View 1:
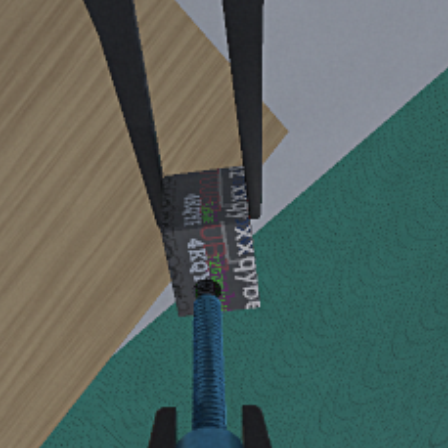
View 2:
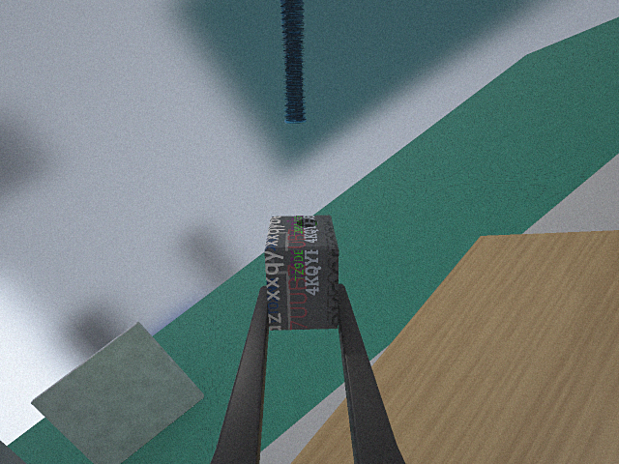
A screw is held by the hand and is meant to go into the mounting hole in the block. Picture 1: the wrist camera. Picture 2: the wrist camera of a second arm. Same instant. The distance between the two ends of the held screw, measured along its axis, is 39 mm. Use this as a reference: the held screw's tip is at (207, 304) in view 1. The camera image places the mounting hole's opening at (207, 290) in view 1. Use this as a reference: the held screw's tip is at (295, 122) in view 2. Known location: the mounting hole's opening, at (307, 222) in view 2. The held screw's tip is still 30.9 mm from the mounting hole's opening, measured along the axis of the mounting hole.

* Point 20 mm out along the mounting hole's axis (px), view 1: (208, 349)
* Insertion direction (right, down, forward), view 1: [-0.03, -0.59, 0.81]
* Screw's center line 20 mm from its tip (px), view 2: (292, 17)
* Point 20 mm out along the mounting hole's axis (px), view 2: (306, 154)
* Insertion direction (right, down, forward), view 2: [0.02, 0.93, 0.37]
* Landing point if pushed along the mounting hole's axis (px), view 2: (299, 251)
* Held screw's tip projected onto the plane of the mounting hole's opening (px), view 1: (205, 215)

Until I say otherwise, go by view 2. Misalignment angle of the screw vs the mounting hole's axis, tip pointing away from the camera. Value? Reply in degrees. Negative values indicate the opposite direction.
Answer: 0

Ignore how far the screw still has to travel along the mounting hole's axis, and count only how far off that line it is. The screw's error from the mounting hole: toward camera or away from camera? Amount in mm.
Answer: Toward camera, 19.1 mm.

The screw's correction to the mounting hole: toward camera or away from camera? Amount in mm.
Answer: Away from camera, 19.1 mm.

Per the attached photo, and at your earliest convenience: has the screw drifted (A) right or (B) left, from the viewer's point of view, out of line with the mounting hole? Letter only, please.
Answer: B
